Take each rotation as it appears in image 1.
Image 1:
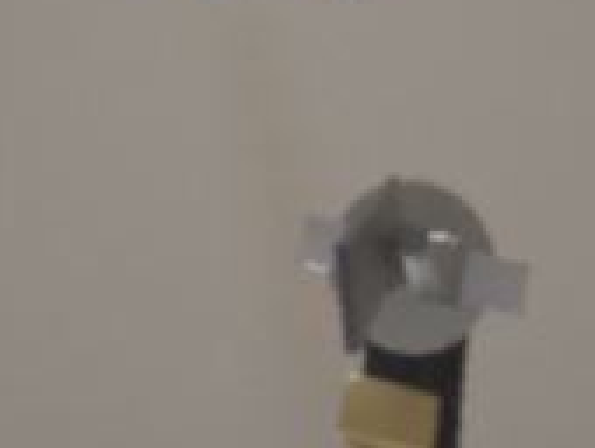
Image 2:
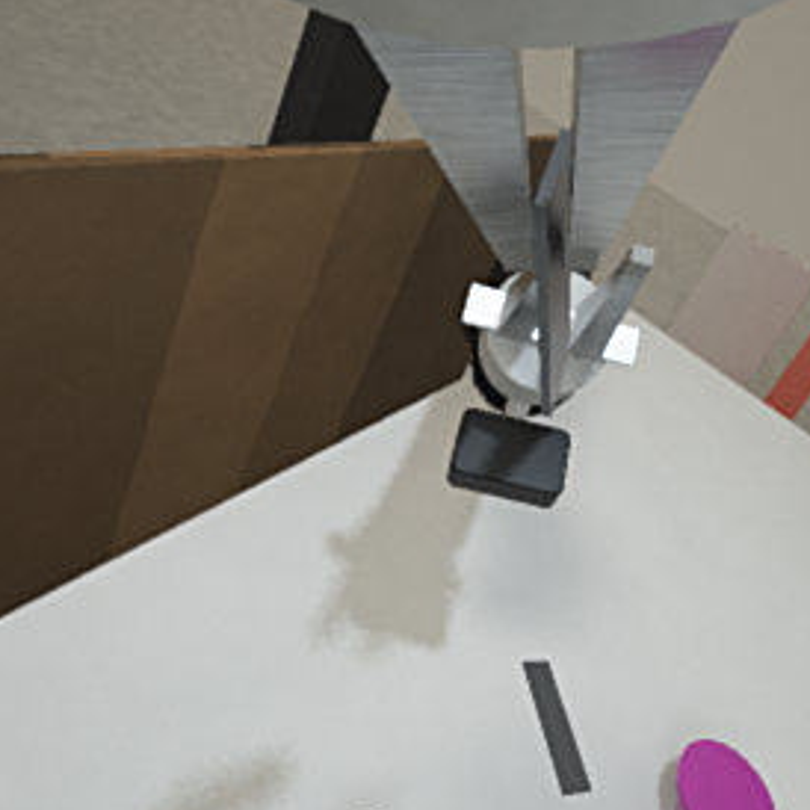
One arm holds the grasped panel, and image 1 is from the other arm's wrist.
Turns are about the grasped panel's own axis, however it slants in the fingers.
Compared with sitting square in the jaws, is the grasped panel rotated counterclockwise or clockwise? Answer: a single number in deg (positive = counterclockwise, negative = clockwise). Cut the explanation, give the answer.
16

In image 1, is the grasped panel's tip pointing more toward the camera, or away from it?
toward

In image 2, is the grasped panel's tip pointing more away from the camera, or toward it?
away
